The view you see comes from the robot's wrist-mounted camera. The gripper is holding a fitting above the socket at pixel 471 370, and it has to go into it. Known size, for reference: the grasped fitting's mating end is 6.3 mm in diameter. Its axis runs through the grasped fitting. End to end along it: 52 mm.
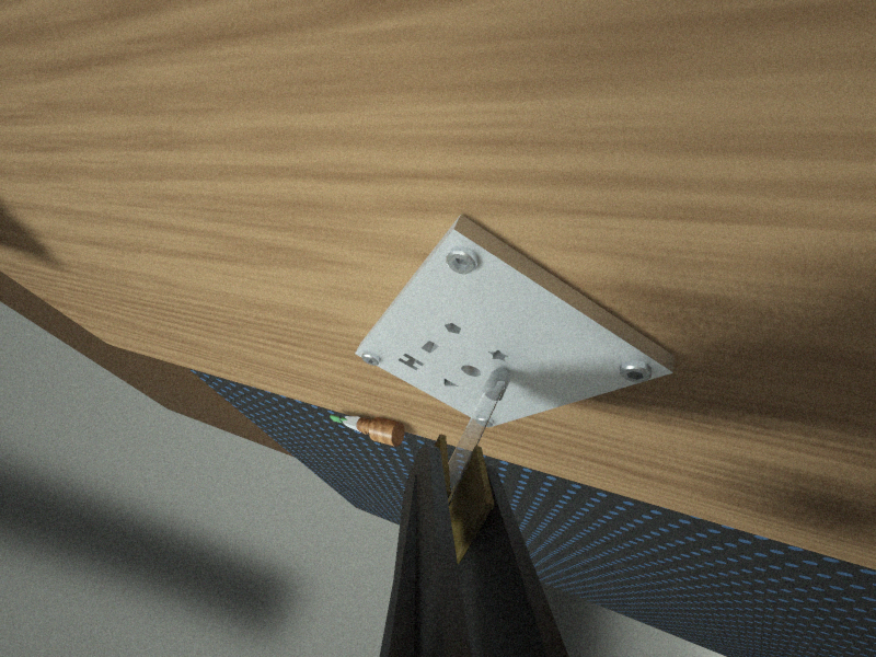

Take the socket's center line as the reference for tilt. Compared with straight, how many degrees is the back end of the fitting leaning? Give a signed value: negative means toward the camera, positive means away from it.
-3.4°

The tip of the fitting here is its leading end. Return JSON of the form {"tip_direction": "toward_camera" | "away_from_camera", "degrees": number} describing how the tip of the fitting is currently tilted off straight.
{"tip_direction": "away_from_camera", "degrees": 3.4}

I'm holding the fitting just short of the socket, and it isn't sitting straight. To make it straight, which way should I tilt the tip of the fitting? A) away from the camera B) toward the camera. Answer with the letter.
B

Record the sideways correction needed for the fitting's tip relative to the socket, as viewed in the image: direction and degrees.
Left, 8.1°

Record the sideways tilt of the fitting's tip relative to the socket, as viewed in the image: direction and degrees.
Right, 8.1°

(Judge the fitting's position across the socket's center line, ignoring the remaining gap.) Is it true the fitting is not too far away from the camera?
Yes

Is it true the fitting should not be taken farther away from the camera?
No

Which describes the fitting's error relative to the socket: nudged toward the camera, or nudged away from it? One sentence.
It's nudged toward the camera.

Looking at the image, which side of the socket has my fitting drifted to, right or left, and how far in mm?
Right, 9.3 mm

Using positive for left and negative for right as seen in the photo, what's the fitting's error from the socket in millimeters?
-9.3 mm
